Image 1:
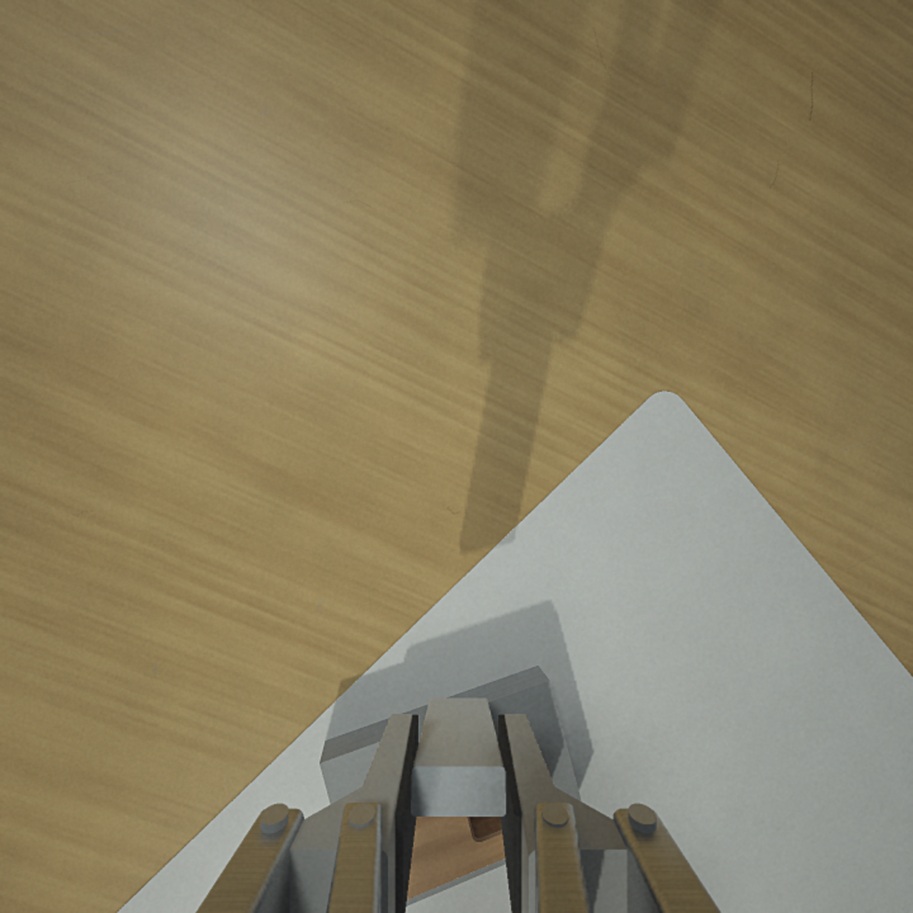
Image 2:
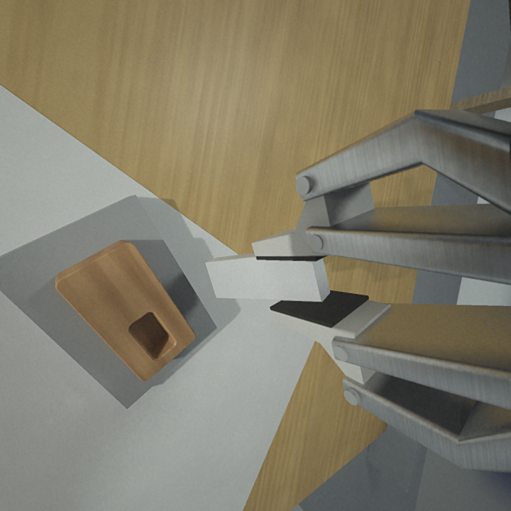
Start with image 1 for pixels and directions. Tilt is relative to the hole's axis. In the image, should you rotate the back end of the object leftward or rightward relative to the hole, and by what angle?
Rightward, 4°

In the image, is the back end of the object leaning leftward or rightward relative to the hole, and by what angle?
Leftward, 4°

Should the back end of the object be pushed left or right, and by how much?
Right, 4°

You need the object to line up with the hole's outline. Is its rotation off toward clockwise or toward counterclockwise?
It's off toward clockwise.

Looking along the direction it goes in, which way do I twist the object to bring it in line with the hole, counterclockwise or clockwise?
Twist it 16° counterclockwise.

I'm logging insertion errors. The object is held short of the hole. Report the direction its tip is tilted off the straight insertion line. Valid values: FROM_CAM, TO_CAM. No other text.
FROM_CAM

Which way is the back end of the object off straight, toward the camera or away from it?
Toward the camera, by 16°.

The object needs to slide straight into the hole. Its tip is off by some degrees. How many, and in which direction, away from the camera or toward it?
16 degrees, away from the camera.

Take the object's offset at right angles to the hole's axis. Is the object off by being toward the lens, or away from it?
Toward the lens, 40.6 mm.

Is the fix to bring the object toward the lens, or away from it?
Away from the lens, 40.6 mm.

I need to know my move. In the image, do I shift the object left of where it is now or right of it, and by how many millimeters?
Right of it, 4.2 mm

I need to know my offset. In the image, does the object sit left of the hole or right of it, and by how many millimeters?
Left of it, 4.2 mm

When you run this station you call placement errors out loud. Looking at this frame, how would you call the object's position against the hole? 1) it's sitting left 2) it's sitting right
1
